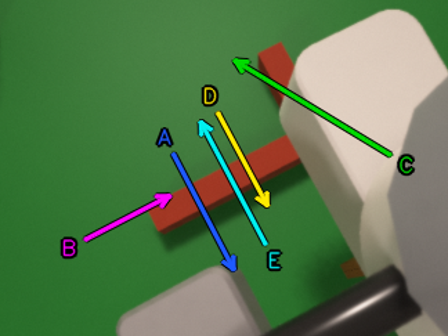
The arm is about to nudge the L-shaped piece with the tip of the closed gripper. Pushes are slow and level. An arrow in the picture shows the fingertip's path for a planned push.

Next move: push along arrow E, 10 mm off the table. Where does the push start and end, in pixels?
From (265, 243) to (200, 122)

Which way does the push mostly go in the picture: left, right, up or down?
up

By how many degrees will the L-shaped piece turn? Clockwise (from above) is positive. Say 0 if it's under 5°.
43
